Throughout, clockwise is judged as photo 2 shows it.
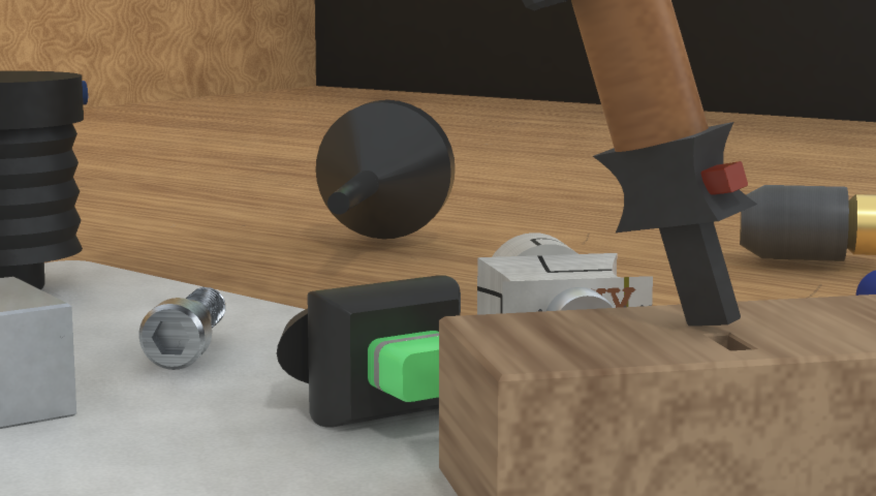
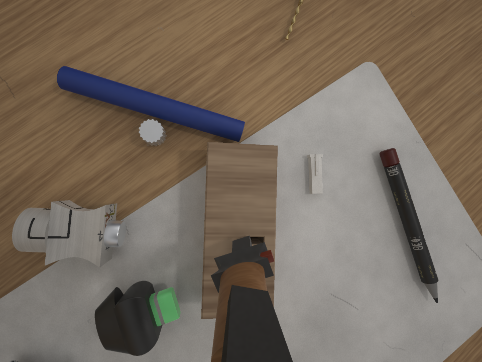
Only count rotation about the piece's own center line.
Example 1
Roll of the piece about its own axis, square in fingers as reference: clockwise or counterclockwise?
counterclockwise

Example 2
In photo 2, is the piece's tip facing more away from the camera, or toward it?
away
